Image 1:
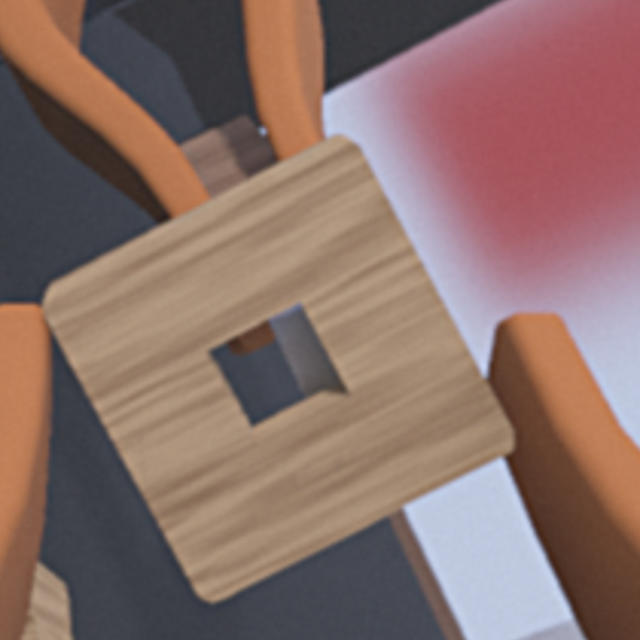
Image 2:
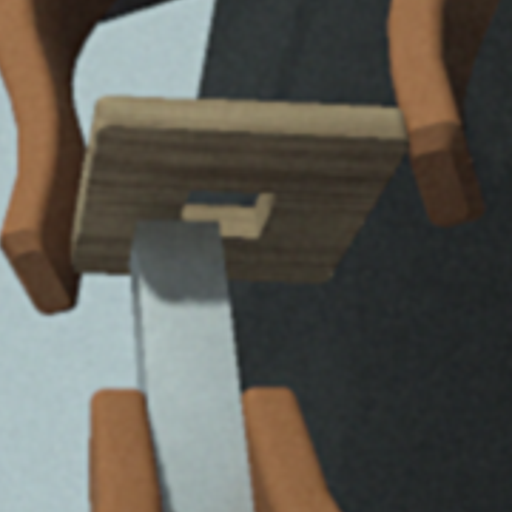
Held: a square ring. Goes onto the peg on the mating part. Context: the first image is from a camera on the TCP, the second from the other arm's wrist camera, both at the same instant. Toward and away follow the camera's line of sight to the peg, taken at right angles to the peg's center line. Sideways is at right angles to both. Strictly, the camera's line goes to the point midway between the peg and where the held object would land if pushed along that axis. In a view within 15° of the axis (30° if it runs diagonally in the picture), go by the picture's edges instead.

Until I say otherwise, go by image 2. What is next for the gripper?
Twist the square ring 3° clockwise, as seen from its back end. Move the square ring 7 mm to the left and 1 mm away from the viewer. Then slide it straight on.
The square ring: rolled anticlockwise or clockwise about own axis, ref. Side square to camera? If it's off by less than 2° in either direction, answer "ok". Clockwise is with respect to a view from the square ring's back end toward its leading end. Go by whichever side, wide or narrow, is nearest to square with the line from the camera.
Anticlockwise
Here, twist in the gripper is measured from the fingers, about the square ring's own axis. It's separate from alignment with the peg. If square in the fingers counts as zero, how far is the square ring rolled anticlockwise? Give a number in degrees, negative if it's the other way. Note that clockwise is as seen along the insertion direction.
29
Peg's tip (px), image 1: [333, 345]
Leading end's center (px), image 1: [273, 359]
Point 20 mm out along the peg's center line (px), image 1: [375, 413]
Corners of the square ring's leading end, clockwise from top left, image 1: [39, 289], [345, 127], [508, 430], [202, 585]
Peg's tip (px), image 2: [173, 242]
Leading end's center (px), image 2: [225, 214]
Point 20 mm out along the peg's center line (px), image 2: [162, 117]
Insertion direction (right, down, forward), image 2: [0.00, 0.81, -0.58]
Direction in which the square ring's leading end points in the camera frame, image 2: [-0.02, 0.83, -0.56]
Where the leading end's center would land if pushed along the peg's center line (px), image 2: [227, 232]
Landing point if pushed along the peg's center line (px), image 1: [269, 351]
